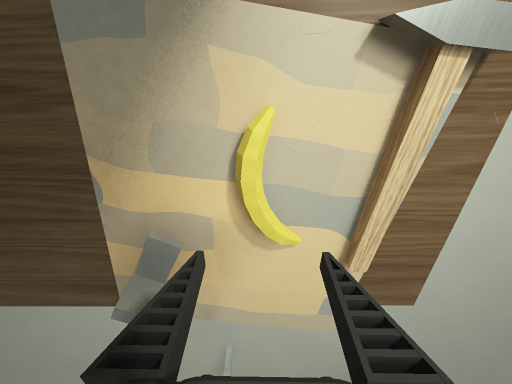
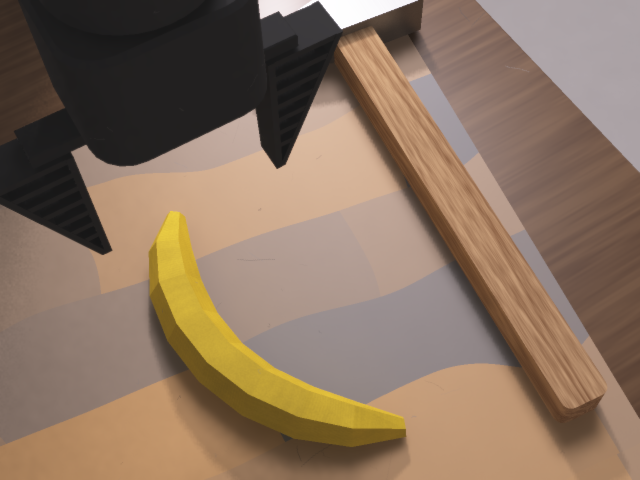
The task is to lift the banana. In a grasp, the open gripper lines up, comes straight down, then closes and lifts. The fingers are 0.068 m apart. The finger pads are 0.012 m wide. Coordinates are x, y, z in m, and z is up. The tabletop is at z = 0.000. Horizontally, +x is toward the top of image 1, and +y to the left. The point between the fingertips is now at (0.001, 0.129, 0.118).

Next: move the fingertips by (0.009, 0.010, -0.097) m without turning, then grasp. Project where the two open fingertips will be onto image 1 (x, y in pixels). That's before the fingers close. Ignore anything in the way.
(214, 174) and (287, 175)

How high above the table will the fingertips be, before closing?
0.021 m

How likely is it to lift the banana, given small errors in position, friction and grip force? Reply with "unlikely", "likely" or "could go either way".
could go either way

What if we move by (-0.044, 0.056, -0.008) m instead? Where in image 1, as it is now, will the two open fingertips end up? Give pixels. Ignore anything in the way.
(135, 294) and (230, 295)

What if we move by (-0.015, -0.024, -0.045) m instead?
(248, 230) and (334, 231)

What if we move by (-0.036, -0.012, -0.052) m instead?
(235, 243) and (314, 244)

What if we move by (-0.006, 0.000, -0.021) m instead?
(212, 241) and (312, 242)
